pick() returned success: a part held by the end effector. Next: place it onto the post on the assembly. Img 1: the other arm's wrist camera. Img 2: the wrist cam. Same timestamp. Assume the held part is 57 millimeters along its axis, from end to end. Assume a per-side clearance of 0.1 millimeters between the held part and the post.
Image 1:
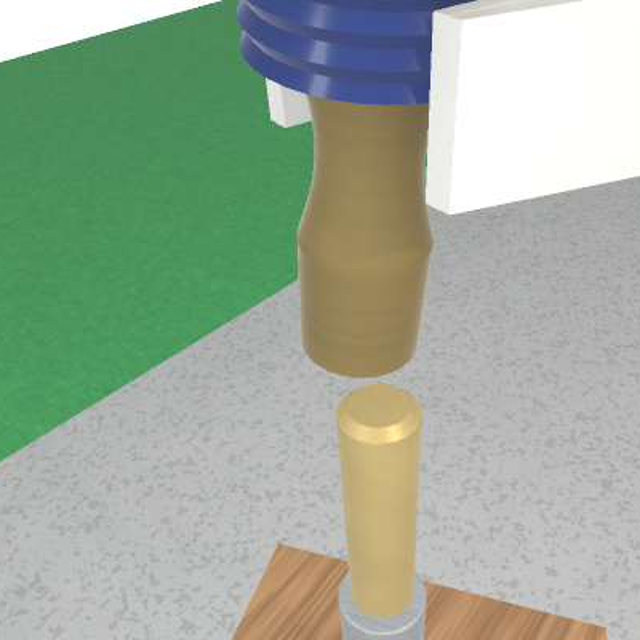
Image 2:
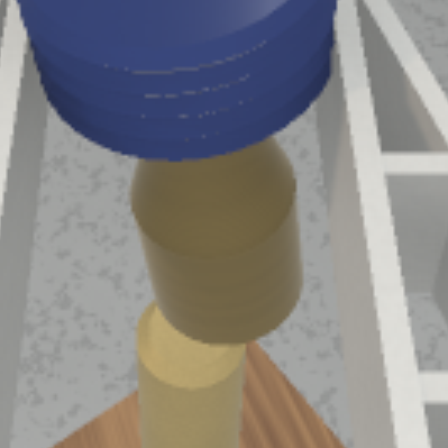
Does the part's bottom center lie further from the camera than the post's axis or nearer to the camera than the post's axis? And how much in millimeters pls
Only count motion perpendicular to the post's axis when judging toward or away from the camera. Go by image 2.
0.4 mm further
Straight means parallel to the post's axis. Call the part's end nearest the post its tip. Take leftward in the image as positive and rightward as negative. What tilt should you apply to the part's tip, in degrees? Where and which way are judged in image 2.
7°
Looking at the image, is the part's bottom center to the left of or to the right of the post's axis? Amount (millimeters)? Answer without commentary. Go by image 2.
4.6 mm right
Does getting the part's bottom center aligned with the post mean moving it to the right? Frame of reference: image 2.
no
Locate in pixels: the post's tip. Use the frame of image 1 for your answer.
(378, 405)
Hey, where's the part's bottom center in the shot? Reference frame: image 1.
(359, 337)
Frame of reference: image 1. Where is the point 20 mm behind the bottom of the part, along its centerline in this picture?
(365, 230)
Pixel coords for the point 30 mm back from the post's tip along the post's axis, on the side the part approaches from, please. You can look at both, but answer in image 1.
(375, 247)
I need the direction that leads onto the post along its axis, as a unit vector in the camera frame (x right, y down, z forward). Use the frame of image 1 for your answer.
[0.04, 0.70, 0.71]
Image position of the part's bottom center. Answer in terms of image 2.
(227, 277)
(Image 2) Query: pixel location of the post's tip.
(191, 328)
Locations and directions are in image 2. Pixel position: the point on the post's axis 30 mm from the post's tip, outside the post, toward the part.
(192, 191)
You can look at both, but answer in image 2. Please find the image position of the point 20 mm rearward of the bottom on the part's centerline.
(211, 182)
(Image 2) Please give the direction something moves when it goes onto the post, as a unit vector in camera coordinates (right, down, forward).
[0.00, 0.74, 0.67]
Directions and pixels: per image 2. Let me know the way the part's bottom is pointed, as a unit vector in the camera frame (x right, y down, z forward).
[0.12, 0.73, 0.67]
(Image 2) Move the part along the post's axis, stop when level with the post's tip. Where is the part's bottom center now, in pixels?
(225, 326)
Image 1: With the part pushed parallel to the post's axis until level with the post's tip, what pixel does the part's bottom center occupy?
(361, 391)
